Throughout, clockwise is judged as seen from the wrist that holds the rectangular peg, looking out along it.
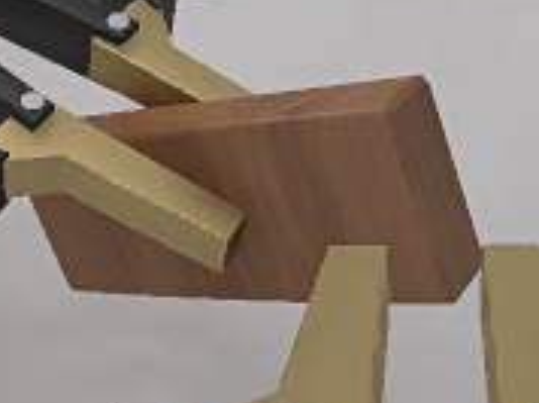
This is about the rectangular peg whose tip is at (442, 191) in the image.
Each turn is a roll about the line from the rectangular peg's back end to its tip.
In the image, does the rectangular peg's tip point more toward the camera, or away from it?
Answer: toward
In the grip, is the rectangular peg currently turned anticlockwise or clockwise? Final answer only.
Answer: anticlockwise
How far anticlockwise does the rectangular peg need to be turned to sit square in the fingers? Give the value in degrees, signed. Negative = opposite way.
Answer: -12
